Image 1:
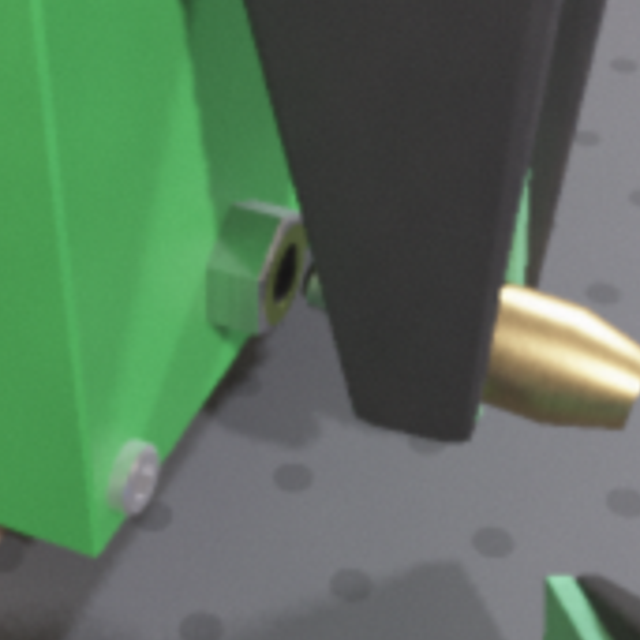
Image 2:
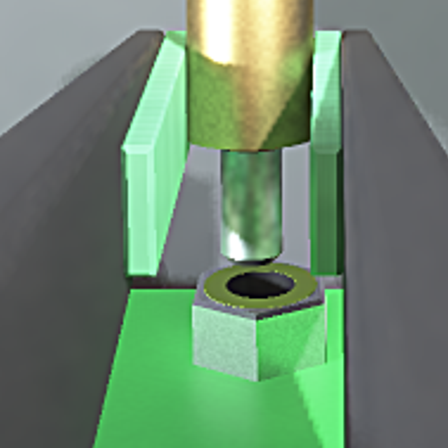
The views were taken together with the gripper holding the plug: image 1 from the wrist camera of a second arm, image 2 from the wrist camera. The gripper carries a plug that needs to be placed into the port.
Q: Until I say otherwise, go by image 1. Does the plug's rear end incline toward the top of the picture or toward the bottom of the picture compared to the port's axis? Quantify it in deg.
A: down, 4 degrees
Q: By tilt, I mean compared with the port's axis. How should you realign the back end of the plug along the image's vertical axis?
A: Tilt it up
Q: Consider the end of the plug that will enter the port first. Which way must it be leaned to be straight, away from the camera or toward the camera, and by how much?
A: Away from the camera, 4°
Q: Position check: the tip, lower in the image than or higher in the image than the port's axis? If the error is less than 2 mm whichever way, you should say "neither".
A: neither
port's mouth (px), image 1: [285, 274]
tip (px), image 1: [309, 276]
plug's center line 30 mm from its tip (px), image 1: [610, 382]
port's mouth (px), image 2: [260, 284]
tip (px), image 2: [252, 260]
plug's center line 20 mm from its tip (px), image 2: [250, 36]
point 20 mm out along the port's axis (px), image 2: [258, 65]
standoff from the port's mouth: 2.2 mm
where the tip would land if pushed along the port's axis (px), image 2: [252, 284]
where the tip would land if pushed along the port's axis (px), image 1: [288, 271]
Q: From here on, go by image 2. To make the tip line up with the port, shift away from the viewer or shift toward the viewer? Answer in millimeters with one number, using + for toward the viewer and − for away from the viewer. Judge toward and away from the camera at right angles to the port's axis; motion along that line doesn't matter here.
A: 0.2
